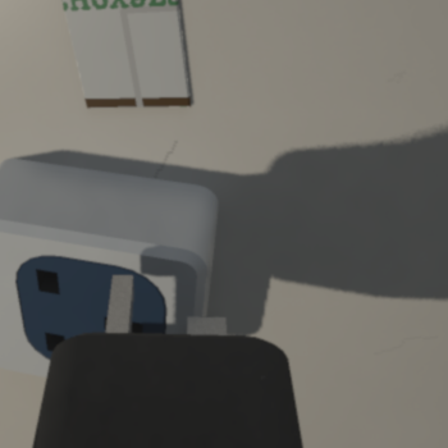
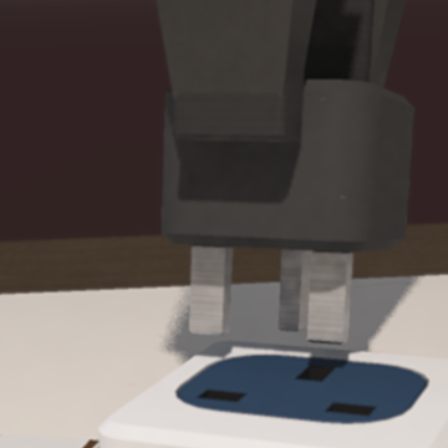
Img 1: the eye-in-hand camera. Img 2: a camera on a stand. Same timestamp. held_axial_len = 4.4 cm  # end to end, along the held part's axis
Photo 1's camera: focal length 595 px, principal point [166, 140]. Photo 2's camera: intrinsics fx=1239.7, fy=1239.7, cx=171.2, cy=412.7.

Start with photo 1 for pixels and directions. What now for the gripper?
Swing the held part's back end 9 degrees to the left and 2 degrees further from the camera, pivoting on its tip. Move the held part 16.6 mm to the left and 13.1 mm further from the camera. Then push it straight in.
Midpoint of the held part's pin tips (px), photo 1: [170, 320]
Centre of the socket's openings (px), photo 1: [91, 321]
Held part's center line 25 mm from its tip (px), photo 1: [168, 437]
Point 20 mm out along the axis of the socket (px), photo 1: [63, 401]
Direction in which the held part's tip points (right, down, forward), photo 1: [0.02, -0.58, 0.82]
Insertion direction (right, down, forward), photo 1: [0.19, -0.57, 0.80]
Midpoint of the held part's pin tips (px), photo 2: [282, 333]
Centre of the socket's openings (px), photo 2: [302, 385]
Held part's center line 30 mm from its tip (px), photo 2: [290, 168]
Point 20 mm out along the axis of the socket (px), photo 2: [303, 269]
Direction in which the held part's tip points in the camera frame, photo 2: [-0.03, 0.98, 0.17]
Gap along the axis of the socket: 3.5 mm
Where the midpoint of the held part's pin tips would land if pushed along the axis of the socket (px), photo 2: [282, 351]
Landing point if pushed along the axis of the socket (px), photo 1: [173, 307]
